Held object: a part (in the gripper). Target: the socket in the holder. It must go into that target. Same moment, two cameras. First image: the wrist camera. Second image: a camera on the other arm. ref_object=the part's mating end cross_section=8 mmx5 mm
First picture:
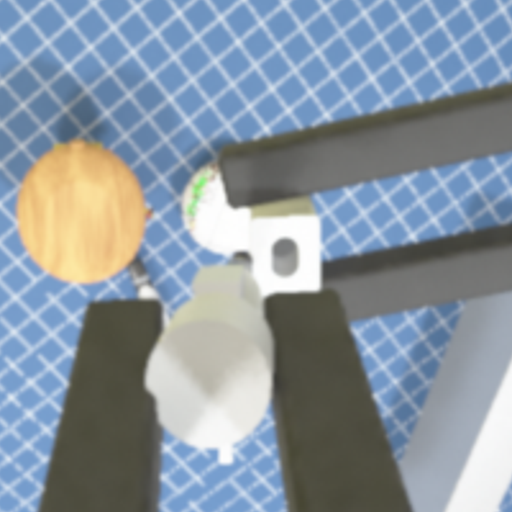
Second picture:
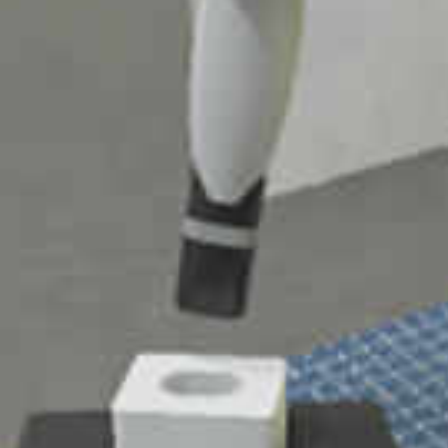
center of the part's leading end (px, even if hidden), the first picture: x=242, y=269
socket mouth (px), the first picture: x=284, y=257
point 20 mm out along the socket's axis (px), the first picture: x=292, y=296
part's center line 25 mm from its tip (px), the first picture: x=233, y=300
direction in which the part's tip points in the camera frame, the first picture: [0.10, -0.25, 0.96]
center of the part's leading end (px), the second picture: x=209, y=309
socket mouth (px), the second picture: x=201, y=383
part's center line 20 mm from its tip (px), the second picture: x=236, y=126
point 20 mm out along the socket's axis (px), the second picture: x=193, y=198
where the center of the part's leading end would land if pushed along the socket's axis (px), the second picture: x=211, y=349
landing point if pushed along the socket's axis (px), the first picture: x=241, y=261
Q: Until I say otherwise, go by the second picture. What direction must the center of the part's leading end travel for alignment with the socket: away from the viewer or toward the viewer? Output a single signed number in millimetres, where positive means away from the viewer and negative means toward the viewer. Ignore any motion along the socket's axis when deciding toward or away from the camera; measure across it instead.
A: -8.6
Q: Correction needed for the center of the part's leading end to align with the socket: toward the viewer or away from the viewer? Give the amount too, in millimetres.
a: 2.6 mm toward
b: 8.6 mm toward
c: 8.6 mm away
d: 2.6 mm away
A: b
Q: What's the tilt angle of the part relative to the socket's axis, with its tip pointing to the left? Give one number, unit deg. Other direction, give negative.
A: 10.0
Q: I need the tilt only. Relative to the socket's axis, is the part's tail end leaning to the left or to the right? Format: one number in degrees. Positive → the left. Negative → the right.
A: -10.0
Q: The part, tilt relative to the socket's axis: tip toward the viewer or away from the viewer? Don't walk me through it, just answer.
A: toward
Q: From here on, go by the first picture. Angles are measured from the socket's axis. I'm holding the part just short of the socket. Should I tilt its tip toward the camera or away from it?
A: Toward the camera.
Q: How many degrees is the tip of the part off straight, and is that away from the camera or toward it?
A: 9.8°, away from the camera
